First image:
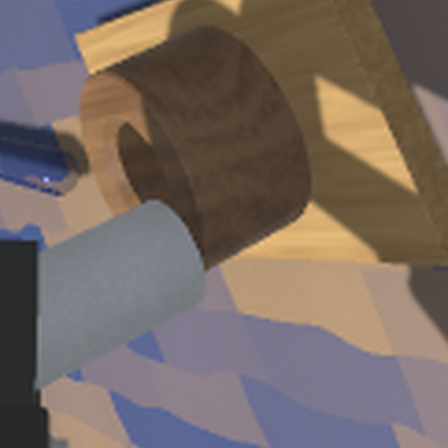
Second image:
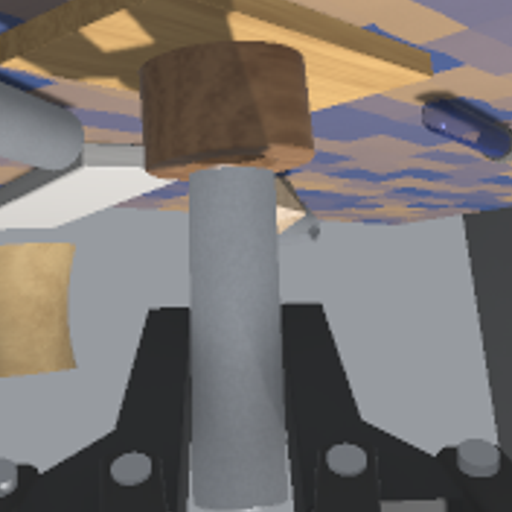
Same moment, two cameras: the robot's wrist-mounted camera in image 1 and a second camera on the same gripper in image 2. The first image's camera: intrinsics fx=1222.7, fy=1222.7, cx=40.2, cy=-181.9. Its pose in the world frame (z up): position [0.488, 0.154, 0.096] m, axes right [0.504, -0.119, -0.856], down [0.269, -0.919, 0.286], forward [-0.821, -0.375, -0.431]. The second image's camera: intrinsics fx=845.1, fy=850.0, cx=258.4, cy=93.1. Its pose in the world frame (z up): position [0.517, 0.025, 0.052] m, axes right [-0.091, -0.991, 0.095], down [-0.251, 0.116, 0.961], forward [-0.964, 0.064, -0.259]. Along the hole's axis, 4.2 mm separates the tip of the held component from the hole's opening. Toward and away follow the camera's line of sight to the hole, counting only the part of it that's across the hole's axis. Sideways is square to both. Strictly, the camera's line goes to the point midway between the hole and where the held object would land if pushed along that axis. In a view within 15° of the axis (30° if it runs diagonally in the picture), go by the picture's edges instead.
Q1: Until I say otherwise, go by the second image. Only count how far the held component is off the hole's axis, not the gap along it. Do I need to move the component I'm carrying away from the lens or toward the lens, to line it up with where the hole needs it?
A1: I need to move it away from the lens.

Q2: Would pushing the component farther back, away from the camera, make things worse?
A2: No

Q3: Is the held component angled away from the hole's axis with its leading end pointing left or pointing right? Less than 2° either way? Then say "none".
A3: Right

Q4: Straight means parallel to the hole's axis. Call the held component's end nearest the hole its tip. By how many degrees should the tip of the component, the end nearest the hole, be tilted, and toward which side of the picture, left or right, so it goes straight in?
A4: 3.4° to the left

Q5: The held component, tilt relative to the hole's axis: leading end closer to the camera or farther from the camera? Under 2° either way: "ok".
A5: ok

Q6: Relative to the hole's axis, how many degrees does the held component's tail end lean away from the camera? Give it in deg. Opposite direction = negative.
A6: -0.6
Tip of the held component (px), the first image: (172, 252)
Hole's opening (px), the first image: (136, 175)
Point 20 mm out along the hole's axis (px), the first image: (14, 237)
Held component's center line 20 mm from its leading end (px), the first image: (42, 317)
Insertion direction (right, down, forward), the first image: [0.86, -0.29, 0.43]
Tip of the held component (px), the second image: (231, 175)
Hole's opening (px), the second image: (230, 165)
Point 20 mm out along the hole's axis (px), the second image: (240, 278)
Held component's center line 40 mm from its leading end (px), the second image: (238, 437)
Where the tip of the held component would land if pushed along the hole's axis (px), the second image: (229, 150)
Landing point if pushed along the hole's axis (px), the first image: (197, 238)

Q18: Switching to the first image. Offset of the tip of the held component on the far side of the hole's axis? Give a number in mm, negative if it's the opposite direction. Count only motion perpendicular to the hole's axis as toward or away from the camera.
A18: -8.8

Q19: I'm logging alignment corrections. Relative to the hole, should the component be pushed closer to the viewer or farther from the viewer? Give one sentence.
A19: It should be pushed farther from the viewer.
